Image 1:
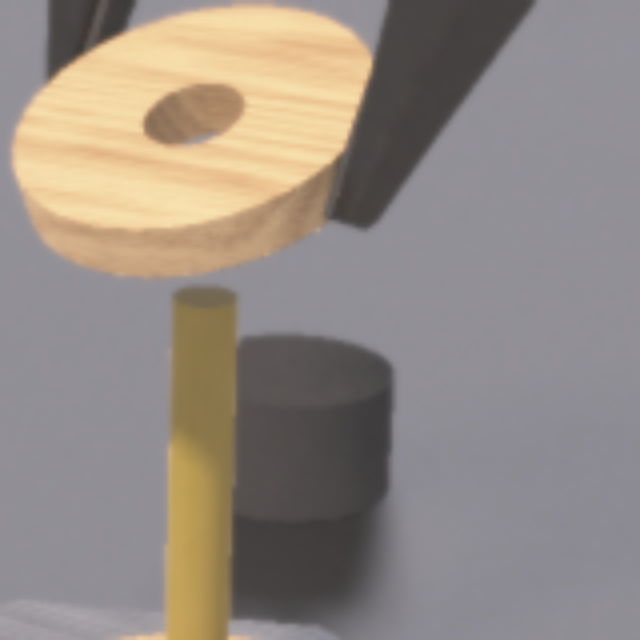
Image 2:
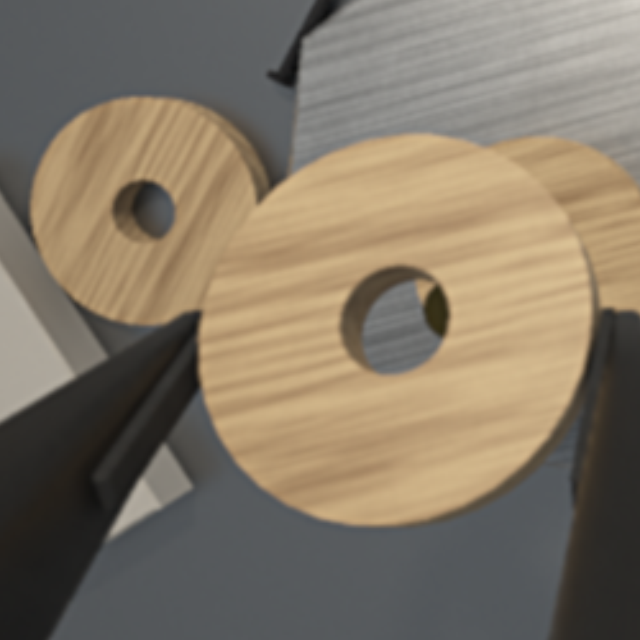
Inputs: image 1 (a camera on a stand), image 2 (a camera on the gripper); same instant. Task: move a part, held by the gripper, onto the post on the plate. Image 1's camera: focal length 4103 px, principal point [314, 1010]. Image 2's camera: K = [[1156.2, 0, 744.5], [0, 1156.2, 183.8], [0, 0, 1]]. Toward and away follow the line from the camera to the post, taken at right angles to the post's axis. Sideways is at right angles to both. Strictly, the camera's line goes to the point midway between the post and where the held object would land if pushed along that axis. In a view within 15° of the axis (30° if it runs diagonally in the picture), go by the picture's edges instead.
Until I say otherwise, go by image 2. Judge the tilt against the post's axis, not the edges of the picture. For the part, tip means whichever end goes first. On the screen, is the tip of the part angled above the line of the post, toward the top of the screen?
No
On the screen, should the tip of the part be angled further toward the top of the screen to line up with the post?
Yes
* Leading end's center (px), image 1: [207, 164]
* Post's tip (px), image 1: [205, 296]
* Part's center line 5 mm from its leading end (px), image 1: [196, 124]
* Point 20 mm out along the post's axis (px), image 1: [209, 112]
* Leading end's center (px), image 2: [415, 332]
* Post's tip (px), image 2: [453, 310]
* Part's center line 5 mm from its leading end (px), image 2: [399, 322]
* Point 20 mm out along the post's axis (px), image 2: [397, 342]
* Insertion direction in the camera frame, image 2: [0.02, -0.05, 1.00]
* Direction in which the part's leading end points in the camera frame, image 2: [0.05, 0.32, 0.95]
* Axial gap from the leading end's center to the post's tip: 14.4 mm
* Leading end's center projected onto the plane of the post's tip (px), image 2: [453, 309]
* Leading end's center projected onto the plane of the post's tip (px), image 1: [204, 296]
